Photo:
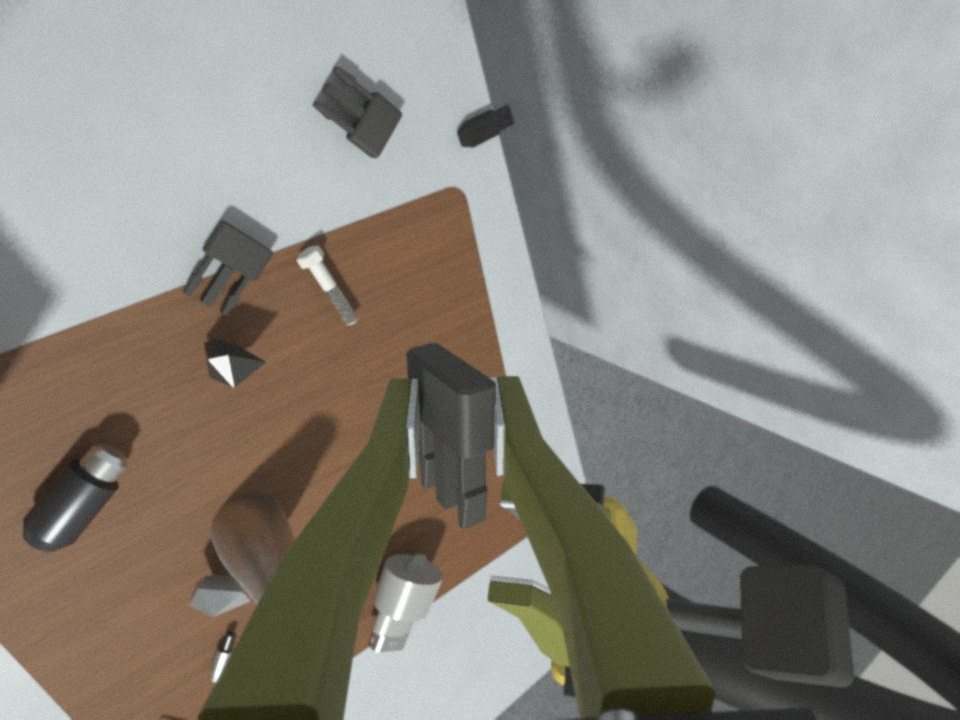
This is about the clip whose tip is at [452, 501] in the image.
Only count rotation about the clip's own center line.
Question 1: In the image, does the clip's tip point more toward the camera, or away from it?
away

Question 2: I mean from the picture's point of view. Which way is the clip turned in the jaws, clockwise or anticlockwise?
anticlockwise
